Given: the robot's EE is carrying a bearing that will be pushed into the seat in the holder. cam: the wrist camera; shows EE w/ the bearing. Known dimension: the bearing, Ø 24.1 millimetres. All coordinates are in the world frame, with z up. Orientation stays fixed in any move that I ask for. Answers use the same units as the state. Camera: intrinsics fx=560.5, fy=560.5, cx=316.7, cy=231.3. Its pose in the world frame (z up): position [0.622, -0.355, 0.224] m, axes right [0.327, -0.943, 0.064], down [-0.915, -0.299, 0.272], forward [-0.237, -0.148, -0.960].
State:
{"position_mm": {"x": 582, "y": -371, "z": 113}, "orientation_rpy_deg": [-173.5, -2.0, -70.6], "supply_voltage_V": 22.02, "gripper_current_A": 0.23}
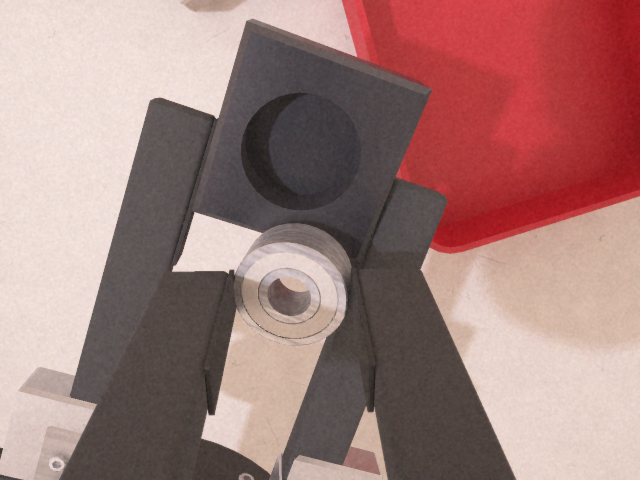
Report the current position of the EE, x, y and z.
{"x": 582, "y": -371, "z": 113}
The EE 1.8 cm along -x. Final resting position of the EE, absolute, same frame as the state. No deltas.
{"x": 564, "y": -371, "z": 113}
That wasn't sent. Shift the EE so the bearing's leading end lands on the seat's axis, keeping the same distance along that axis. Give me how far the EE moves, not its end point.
{"x": 25, "y": 8, "z": 3}
